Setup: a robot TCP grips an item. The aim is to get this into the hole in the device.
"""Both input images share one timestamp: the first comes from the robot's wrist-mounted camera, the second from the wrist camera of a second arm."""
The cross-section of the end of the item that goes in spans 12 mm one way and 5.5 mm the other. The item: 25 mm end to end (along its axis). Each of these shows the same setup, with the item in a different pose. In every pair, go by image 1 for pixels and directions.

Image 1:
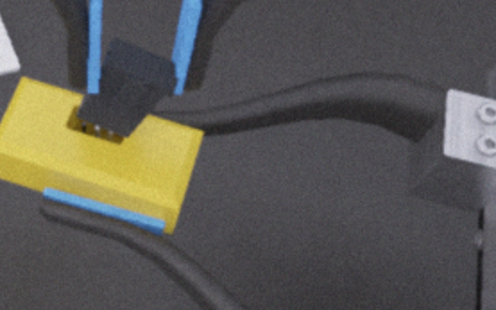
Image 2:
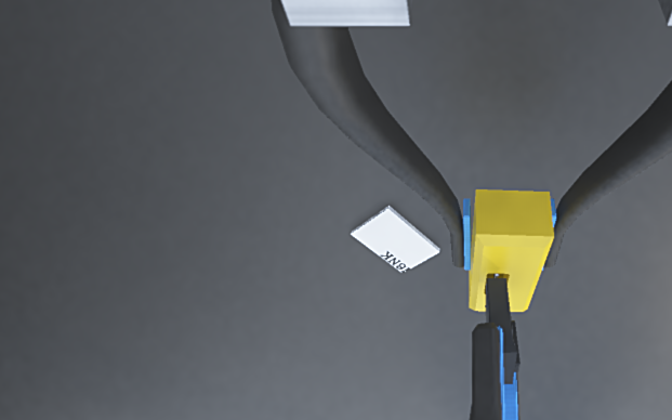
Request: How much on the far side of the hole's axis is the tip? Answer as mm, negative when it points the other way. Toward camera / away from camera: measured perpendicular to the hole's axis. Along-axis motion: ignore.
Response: 0.0
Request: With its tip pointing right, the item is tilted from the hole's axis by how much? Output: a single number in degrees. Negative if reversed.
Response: -14.8
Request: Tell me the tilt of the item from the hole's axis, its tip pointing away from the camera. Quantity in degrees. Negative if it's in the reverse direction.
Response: 5.5
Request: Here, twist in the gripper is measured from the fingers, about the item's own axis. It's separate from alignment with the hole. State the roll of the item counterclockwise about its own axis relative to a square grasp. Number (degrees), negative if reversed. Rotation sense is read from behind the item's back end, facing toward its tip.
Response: -17.7
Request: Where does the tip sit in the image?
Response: (105, 117)
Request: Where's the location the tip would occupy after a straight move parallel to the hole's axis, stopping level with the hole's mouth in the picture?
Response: (105, 124)
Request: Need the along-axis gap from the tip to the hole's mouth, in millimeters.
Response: 3.4

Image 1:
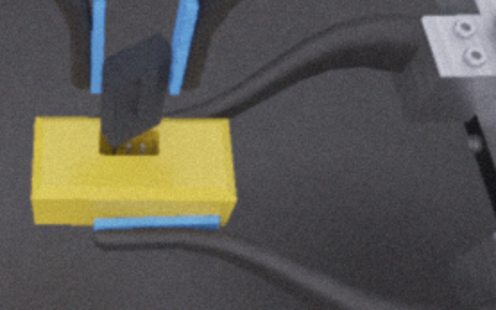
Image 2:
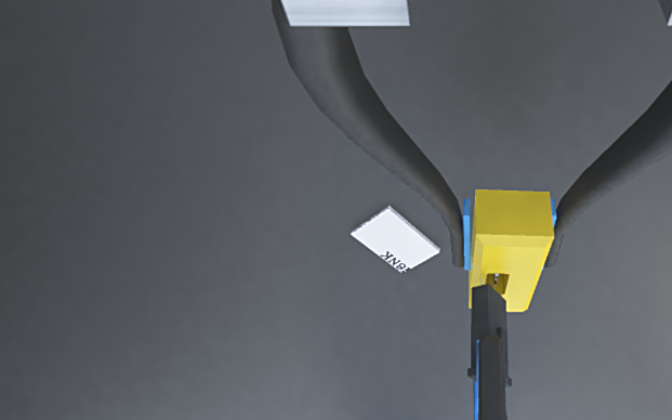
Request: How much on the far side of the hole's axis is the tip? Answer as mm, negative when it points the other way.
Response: 2.1
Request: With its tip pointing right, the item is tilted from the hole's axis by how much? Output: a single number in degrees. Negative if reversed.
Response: 0.6
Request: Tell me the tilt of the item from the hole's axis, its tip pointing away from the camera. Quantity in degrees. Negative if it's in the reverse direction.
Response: -0.1
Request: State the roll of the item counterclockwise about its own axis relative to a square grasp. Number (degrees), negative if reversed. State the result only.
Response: 30.6
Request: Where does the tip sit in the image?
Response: (130, 126)
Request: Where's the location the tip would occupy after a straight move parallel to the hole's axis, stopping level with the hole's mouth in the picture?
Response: (129, 133)
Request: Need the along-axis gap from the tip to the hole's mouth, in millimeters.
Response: 3.1

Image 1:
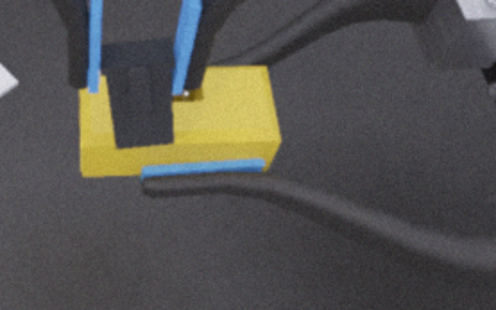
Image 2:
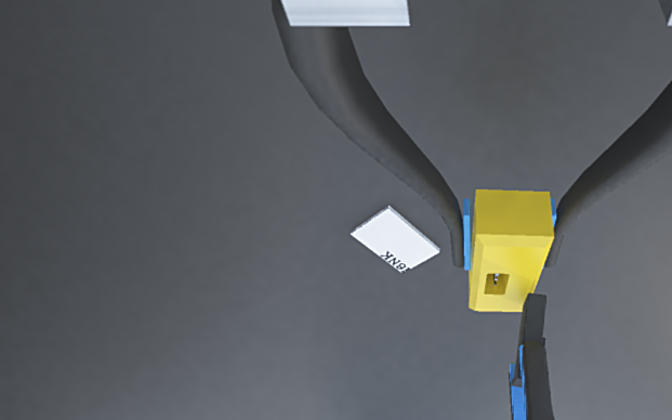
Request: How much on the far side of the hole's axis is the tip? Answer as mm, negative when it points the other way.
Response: -13.5
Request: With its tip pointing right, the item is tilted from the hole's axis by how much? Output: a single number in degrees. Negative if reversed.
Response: 8.6
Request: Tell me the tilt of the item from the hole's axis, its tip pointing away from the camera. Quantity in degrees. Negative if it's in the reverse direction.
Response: -6.9
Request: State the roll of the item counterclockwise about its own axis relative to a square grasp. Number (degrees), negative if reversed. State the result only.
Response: 2.4
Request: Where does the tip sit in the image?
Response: (144, 137)
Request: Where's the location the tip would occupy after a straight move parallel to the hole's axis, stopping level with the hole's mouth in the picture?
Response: (143, 139)
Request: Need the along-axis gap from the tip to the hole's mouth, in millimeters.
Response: 1.2

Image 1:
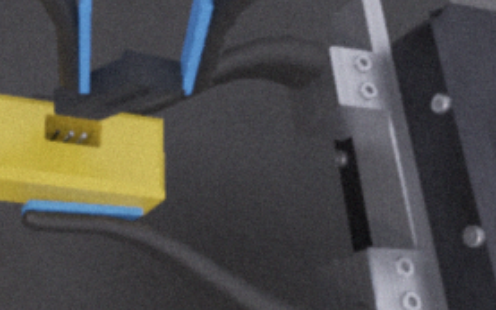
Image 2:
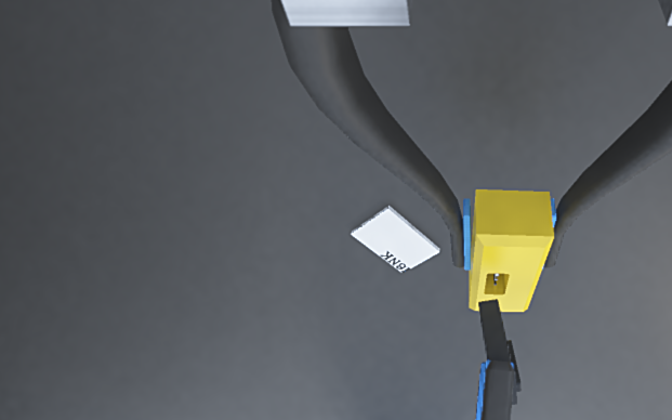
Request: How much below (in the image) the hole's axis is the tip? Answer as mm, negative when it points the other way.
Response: -1.9
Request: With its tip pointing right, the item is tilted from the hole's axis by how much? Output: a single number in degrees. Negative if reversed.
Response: -19.1
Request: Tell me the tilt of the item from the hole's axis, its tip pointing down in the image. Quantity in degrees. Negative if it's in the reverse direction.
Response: -6.0
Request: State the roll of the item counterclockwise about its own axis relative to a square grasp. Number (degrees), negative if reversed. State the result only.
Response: 3.7
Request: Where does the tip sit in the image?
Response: (76, 105)
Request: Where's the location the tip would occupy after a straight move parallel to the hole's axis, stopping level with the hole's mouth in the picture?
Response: (65, 121)
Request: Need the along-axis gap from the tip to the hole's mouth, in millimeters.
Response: 8.5
